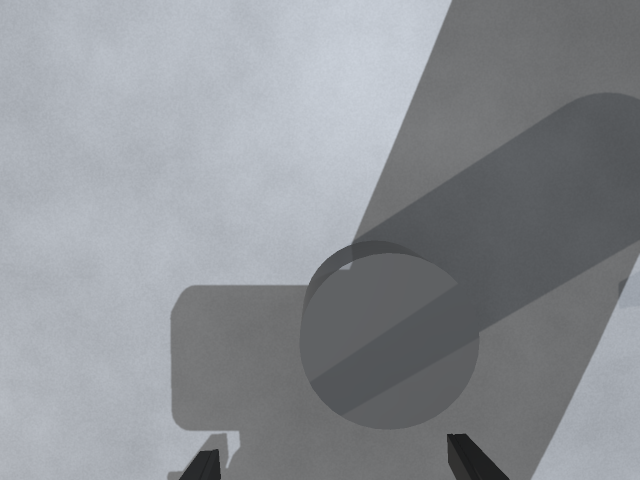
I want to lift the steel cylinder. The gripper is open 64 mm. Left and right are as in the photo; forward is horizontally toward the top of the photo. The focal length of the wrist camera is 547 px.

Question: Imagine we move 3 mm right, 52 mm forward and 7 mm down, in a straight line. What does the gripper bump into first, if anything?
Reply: The steel cylinder

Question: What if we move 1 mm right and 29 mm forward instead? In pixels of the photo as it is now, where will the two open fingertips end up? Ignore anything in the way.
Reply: (222, 362) and (453, 347)
